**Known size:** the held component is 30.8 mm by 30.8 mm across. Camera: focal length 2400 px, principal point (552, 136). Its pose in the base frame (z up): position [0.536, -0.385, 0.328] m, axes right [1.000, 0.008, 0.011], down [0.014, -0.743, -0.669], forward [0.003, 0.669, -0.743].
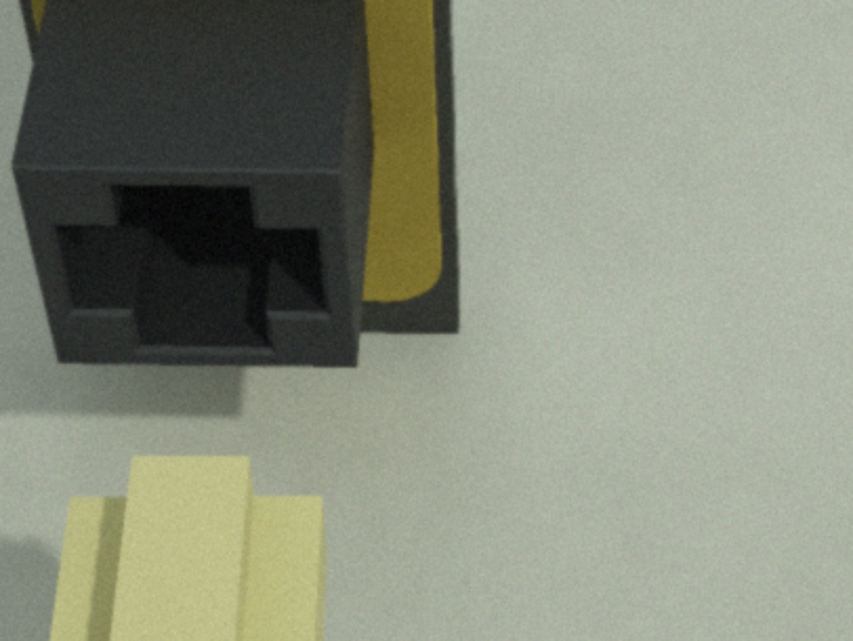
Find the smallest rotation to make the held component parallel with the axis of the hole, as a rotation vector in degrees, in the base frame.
[1, 0, -2]
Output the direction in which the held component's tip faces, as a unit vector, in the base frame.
[-0.03, 1.00, -0.02]
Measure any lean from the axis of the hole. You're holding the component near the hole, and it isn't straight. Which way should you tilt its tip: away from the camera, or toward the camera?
toward
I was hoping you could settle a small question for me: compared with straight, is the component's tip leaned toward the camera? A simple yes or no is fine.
No
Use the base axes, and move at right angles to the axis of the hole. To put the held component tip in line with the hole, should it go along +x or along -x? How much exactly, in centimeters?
0.6 cm -x
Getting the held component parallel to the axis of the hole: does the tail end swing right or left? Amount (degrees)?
1 degree left
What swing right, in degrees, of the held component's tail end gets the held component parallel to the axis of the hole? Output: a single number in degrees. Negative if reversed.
-1
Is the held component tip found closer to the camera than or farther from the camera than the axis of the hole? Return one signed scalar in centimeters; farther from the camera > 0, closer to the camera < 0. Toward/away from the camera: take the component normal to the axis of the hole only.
-0.1
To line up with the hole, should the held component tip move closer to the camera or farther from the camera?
Farther
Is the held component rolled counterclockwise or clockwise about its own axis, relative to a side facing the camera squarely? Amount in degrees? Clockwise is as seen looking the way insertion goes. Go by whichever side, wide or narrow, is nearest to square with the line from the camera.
8 degrees counterclockwise
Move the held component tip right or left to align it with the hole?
Left
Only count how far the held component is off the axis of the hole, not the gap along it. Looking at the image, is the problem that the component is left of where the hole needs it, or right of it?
It's right of it.
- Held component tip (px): (200, 528)
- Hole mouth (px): (192, 273)
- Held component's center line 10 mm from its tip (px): (194, 597)
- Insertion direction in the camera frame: [0.01, -0.74, 0.67]
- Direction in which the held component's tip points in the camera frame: [-0.02, -0.73, 0.69]
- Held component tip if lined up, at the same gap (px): (156, 529)
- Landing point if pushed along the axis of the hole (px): (232, 272)
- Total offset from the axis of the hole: 0.6 cm
